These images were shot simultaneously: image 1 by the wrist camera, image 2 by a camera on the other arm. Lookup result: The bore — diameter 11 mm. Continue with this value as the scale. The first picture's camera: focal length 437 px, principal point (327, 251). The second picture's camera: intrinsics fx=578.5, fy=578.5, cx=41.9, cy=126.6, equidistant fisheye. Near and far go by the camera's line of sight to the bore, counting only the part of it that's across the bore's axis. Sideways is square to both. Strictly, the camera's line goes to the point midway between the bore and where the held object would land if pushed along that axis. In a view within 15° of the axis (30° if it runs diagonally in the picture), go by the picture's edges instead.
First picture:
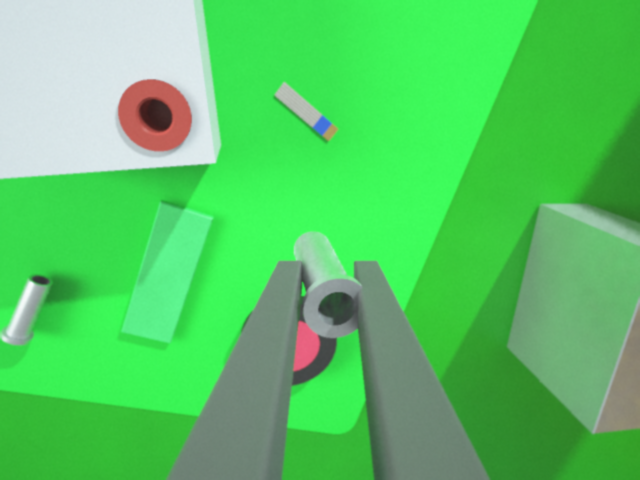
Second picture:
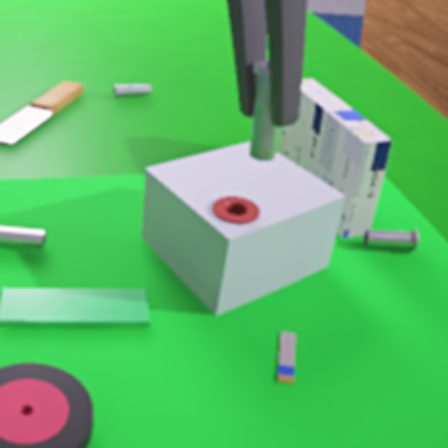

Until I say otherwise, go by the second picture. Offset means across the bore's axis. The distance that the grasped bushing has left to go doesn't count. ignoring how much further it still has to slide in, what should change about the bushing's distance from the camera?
make it farther
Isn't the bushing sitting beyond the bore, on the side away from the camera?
No
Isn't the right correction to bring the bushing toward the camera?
No
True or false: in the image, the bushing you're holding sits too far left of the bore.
False
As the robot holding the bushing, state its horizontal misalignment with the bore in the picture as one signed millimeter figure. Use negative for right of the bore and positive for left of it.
-7.3 mm
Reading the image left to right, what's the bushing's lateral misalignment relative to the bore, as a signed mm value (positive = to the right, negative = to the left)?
+7.3 mm
